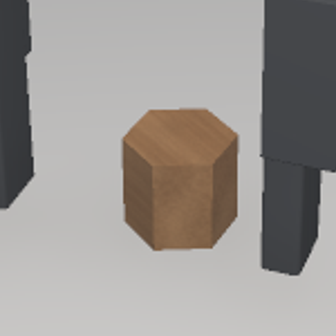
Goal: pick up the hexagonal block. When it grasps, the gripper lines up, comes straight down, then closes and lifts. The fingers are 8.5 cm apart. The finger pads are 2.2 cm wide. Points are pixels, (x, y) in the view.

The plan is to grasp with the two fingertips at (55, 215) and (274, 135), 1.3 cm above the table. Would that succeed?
Yes
